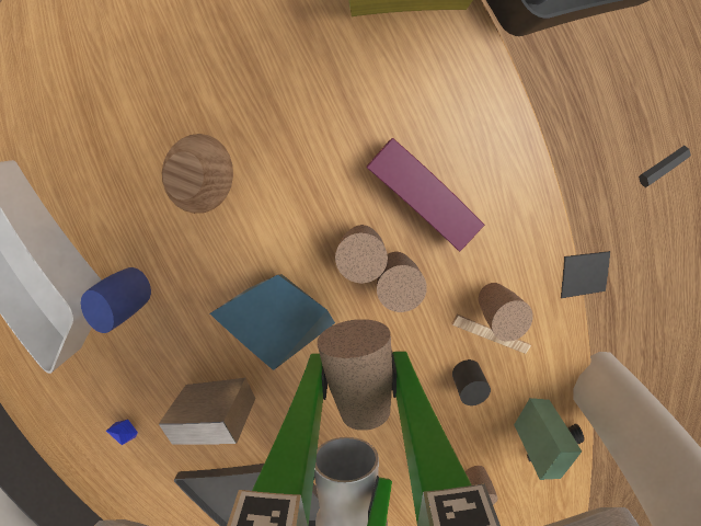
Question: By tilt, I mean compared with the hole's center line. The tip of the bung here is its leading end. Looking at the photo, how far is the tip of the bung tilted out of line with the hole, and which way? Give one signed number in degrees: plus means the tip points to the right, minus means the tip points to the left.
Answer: 6°
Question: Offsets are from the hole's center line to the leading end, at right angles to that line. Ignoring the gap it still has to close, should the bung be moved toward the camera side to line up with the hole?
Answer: Yes
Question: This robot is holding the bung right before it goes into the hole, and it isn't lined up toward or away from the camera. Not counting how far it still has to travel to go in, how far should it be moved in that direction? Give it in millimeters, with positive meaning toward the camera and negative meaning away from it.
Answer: +9.1 mm
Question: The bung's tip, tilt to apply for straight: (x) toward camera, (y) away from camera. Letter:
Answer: x
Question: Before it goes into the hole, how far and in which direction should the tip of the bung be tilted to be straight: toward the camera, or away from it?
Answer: 3° toward the camera
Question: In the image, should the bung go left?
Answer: Yes
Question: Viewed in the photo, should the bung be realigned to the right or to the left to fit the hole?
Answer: Left
